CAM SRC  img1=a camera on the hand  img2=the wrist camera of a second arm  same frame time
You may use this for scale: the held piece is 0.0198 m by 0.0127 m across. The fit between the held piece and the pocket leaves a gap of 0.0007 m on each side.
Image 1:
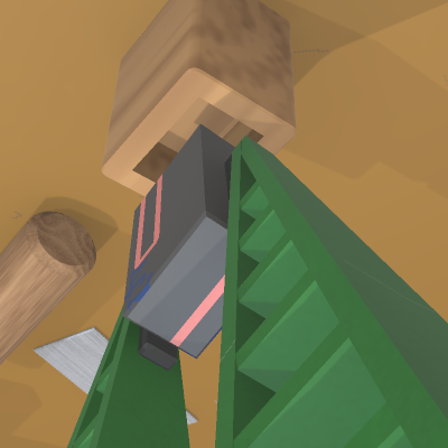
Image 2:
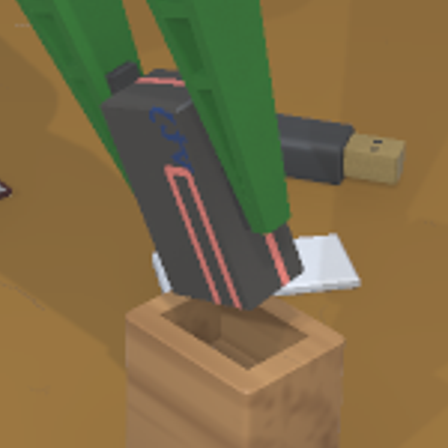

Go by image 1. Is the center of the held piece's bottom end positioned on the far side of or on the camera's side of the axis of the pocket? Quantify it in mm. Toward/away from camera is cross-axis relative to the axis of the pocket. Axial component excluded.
Far side, 1 mm
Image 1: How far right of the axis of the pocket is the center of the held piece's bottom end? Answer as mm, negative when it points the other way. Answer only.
0
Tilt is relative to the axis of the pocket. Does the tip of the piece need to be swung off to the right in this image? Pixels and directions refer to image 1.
Yes.
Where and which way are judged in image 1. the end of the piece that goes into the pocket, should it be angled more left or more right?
right
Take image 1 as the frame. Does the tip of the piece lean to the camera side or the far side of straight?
It leans to the far side, by 20.6°.
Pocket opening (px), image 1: [196, 153]
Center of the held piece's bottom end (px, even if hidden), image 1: [196, 186]
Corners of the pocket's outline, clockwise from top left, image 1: [198, 96], [264, 135], [194, 203], [132, 170]
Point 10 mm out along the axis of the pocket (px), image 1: [194, 191]
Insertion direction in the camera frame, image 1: [0.01, -0.72, 0.70]
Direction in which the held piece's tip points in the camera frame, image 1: [-0.06, -0.43, 0.90]
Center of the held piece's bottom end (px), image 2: [238, 284]
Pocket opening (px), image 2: [233, 325]
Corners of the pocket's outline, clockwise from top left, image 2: [159, 314], [220, 283], [309, 336], [247, 370]
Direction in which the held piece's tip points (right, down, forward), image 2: [0.34, 0.87, 0.36]
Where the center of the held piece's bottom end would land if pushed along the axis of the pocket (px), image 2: [238, 324]
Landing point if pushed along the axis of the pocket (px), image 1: [198, 156]
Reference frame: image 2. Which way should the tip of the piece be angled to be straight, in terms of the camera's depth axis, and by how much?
Away from the camera, 7.2°
